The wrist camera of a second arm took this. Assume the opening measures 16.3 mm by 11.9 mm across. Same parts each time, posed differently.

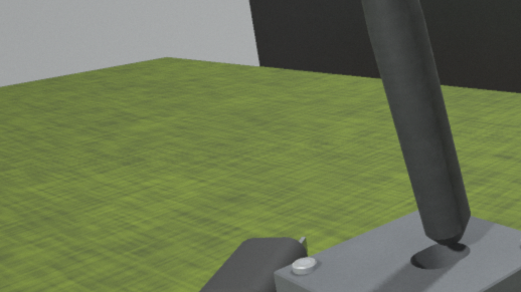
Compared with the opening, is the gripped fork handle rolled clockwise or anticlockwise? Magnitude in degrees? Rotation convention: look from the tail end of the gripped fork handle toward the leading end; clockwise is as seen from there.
26.2° anticlockwise

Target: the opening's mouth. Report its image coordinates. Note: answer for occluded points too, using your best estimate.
[440, 255]

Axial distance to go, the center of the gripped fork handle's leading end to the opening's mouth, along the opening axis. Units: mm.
3.1 mm

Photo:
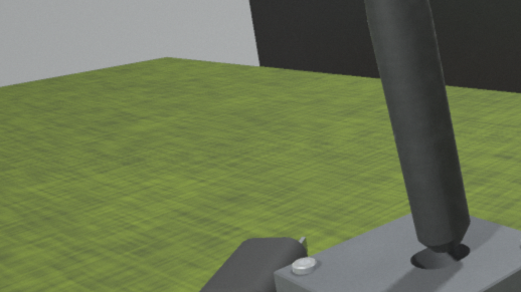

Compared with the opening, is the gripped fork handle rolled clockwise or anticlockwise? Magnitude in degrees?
10.4° anticlockwise

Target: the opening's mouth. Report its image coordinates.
[440, 255]

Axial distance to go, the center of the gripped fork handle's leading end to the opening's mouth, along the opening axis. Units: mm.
4.0 mm

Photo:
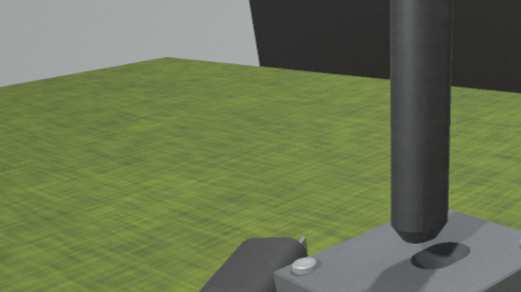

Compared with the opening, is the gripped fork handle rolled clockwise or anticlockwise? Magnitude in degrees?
0.3° clockwise

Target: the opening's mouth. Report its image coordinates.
[440, 255]

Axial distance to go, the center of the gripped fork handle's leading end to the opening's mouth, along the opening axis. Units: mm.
5.7 mm

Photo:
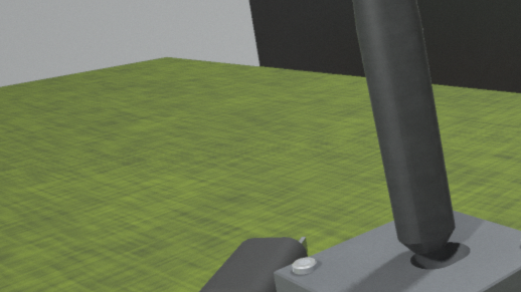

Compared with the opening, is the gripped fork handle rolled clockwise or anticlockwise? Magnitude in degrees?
17.8° clockwise

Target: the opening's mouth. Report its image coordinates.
[440, 255]

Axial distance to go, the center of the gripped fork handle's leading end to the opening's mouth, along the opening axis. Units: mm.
1.3 mm

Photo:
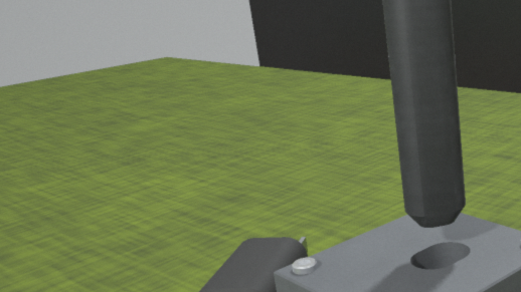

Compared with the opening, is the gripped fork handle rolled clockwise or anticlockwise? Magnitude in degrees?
30.1° clockwise

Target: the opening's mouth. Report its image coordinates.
[440, 255]

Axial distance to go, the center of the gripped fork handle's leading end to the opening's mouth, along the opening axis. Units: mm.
8.9 mm

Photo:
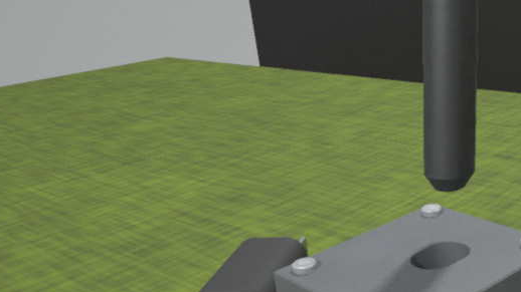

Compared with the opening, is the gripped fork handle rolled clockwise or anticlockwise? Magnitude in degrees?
10.8° anticlockwise

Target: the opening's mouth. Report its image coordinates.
[440, 255]

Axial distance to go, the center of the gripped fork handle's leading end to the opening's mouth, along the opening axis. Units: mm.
13.9 mm

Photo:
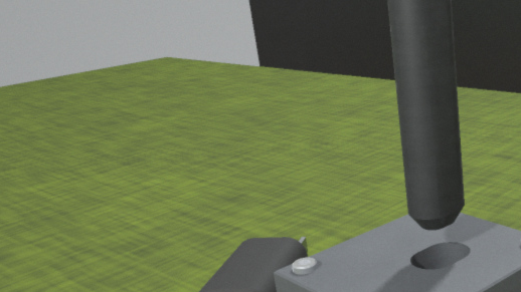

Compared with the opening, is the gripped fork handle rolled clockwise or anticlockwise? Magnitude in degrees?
0.0°

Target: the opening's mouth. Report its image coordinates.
[440, 255]

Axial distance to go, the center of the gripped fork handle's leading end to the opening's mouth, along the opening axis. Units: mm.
8.7 mm

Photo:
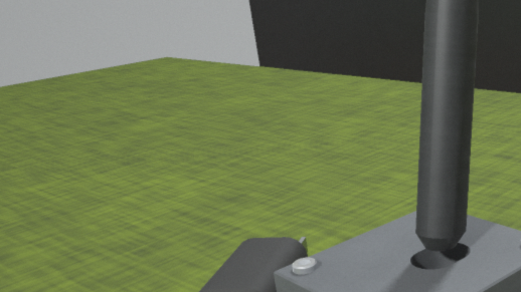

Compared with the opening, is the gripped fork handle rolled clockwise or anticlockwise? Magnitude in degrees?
19.0° anticlockwise

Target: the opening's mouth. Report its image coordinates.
[440, 255]

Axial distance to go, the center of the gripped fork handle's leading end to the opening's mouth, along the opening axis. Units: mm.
2.1 mm
